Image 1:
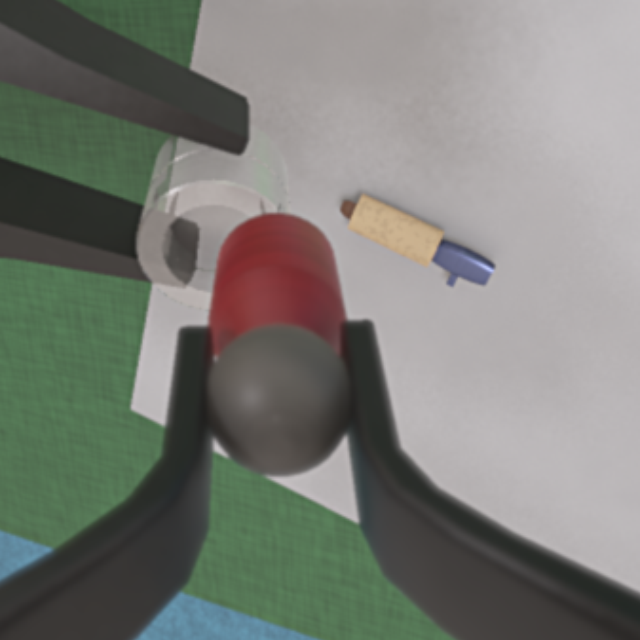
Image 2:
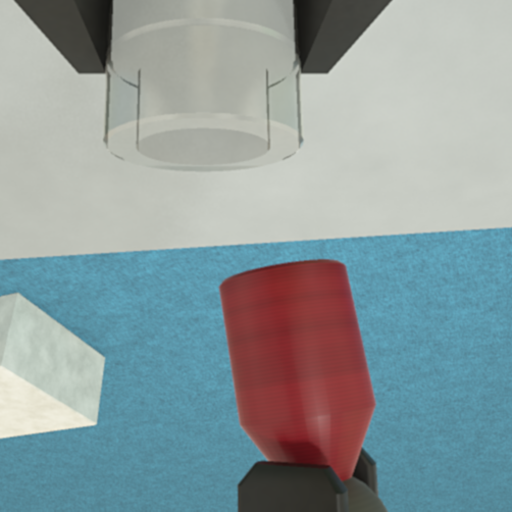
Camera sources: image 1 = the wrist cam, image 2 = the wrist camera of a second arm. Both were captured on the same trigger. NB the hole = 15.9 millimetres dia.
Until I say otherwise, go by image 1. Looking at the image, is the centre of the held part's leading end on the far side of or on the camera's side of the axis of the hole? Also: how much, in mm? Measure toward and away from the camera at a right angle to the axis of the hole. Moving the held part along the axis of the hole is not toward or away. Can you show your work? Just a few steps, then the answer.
Image 1: leading end at (276,266), hole at (214,250)
Image 2: leading end at (281,273), hole at (203,148)
Let g be the gap along the axis, d the offset away from image 1's camera, and s the offset to the right in image 1
s ≈ 8.7 mm
In image 1 it looks 1.5 mm out along the axis: 0.55 g + 0.83 d - 0.06 s = 1.5
In image 2 it looks 15.2 mm out along the axis: 0.96 g + 0.09 d + 0.26 s = 15.2
Solving: g = 14.1 mm, d = -6.9 mm
So: camera's side, 6.9 mm

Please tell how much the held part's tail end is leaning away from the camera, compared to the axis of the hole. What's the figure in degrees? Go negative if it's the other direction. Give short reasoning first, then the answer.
Leading end at (276,266)
30 mm back along its center line: (278,404)
If it were straight, that would be at (284,444)
The difference has a component of 36.3 px towards the camera
At about 7.58 px/mm, that's 36.3 / 7.58 = 4.8 mm
Its tail end leans asin(4.8 / 30) = 9° that way, so its leading end points away from the camera
So: -9

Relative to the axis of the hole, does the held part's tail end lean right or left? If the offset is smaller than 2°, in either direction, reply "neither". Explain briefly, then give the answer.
Leading end at (276,266)
30 mm back along its center line: (278,404)
If it were straight, that would be at (284,444)
The difference has a component of 7.5 px left
At about 10.55 px/mm, that's 7.5 / 10.55 = 0.7 mm
Its tail end leans asin(0.7 / 30) = 1° that way, so its leading end points right
So: neither

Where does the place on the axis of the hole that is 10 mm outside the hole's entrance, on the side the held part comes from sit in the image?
(211,289)

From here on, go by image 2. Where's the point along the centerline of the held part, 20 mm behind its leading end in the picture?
(314,451)

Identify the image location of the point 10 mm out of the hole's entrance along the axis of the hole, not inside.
(203,232)

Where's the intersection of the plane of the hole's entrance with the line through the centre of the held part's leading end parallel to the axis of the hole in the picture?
(277,161)

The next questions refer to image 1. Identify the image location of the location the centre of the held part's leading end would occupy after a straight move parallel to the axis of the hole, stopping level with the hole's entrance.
(273,211)
